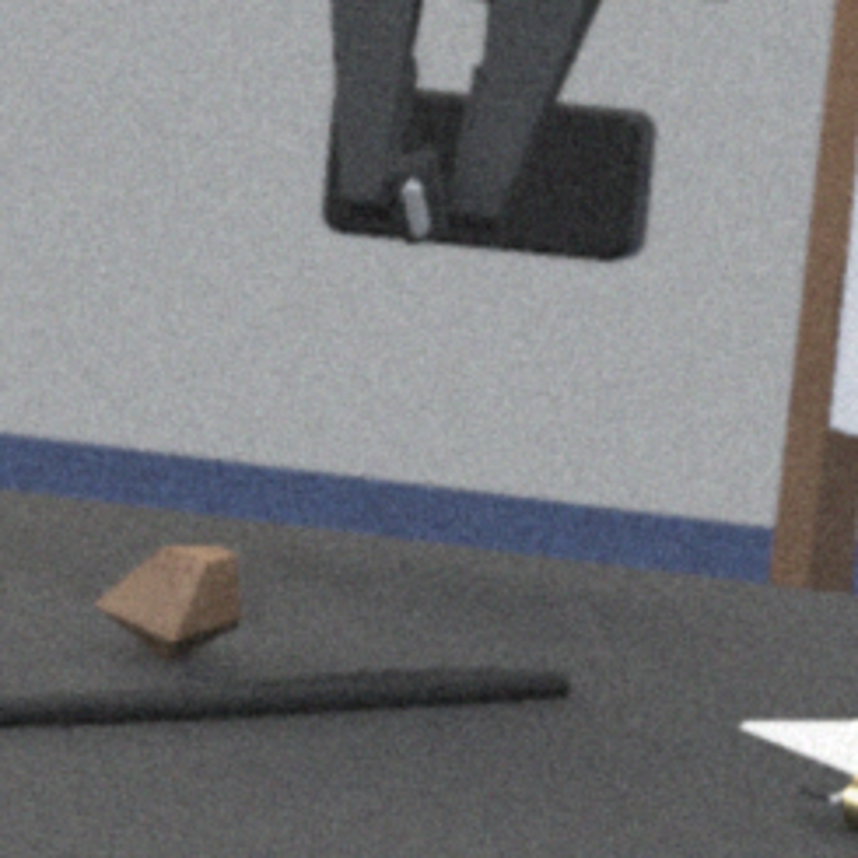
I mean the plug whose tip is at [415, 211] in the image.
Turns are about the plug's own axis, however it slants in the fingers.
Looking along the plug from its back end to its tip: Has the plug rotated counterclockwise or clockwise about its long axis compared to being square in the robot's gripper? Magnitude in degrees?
Clockwise, 18°
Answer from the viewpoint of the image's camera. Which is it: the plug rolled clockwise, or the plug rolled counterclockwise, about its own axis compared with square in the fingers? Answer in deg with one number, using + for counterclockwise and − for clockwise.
18
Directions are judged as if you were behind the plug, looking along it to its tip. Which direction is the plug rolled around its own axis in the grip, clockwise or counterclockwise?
Clockwise
